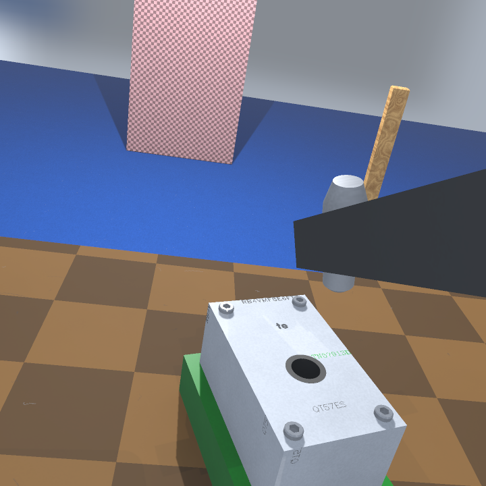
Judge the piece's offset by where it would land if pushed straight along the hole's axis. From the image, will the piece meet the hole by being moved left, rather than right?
Yes
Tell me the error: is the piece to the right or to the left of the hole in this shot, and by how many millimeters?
To the right, 2.8 millimeters
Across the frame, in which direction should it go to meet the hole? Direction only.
left
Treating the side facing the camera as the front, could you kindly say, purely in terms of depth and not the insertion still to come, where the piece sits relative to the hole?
In front of it
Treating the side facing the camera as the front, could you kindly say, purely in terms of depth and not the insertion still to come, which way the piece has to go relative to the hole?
Toward the back
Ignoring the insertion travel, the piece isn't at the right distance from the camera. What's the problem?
It's too close to the camera.
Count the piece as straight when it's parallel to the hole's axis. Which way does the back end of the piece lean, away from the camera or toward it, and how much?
Toward the camera, 7 degrees.
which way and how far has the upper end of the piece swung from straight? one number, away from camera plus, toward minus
-7°
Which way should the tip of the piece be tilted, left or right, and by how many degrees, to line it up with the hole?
Left, 8 degrees
